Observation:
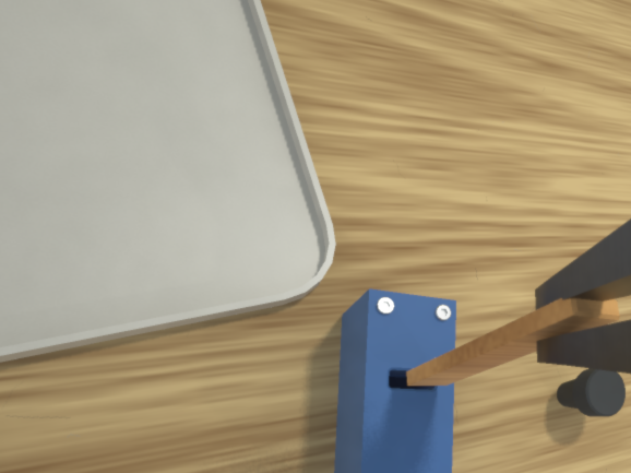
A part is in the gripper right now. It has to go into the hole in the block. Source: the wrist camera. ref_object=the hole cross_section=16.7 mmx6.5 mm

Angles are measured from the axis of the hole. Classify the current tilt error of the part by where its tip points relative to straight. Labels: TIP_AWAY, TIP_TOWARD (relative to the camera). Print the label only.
TIP_TOWARD

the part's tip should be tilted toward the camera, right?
no

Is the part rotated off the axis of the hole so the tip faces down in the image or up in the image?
down

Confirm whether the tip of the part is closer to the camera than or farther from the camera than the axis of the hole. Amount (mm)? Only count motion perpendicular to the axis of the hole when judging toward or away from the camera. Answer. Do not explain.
farther, 3 mm

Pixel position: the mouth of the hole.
[413, 379]

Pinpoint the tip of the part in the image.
[426, 378]

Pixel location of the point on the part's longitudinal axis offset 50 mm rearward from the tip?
[510, 343]

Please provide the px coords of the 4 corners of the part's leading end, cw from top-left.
[407, 373], [444, 373], [445, 384], [408, 384]

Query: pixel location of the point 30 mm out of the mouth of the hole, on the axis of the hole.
[442, 373]

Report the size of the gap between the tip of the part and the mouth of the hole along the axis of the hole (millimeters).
7 mm

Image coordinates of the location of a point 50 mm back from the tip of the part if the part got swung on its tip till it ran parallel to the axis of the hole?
[486, 366]

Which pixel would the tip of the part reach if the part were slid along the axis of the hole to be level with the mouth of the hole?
[420, 380]
